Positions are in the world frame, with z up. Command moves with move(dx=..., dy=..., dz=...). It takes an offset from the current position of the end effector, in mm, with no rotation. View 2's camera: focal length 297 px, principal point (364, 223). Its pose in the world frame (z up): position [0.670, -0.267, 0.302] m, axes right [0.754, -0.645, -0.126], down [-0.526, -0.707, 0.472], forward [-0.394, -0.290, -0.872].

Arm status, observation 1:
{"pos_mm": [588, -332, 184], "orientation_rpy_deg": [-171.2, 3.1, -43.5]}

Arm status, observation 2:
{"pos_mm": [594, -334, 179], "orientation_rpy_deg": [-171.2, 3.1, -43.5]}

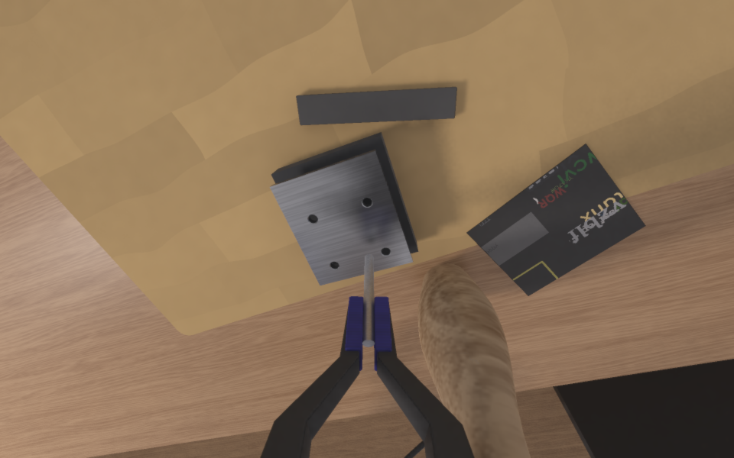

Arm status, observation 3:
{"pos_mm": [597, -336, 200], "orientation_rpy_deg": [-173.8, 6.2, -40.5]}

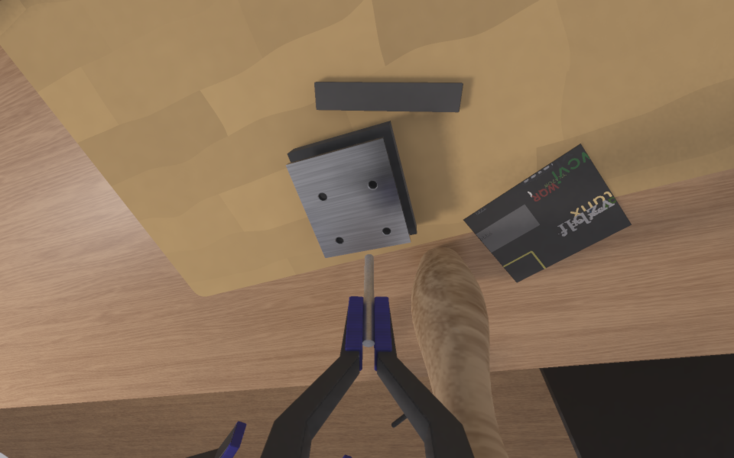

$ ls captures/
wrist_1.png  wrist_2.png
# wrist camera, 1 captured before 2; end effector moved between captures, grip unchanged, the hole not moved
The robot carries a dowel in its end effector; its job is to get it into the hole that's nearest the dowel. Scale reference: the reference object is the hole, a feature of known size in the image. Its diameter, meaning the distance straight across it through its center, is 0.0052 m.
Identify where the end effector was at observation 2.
[594, -334, 179]
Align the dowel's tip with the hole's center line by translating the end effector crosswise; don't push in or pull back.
move(dx=5, dy=-6, dz=0)
